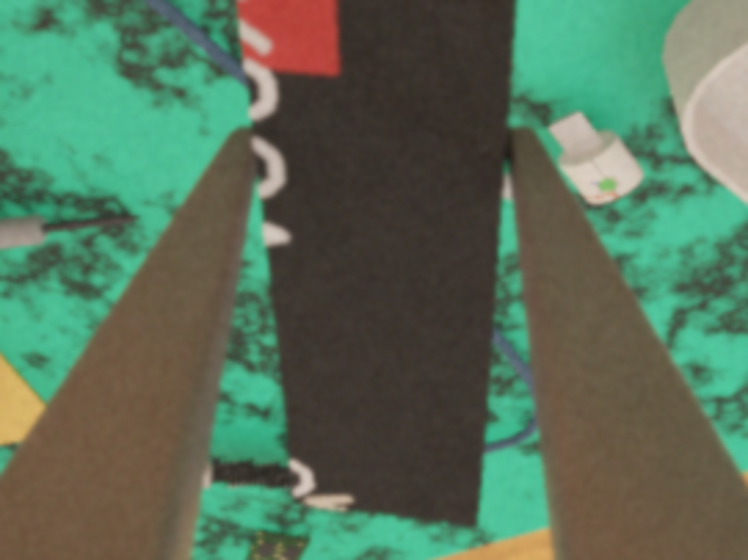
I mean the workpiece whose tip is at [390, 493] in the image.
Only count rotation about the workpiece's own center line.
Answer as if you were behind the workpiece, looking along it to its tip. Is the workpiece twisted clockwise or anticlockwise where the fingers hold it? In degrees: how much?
Clockwise, 8 degrees

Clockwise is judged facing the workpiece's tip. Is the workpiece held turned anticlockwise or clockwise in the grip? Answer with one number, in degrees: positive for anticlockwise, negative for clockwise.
8

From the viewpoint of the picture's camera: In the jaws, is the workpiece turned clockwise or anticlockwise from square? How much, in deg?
Clockwise, 8 degrees
